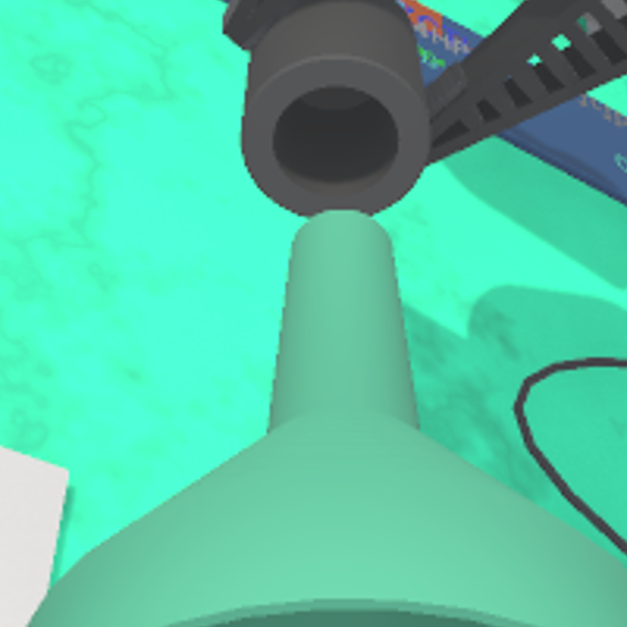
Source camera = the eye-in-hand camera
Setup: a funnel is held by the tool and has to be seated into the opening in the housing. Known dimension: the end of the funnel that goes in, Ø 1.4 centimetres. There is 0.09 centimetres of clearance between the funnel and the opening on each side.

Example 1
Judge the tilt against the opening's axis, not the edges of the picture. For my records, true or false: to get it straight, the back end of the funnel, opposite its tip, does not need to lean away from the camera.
False
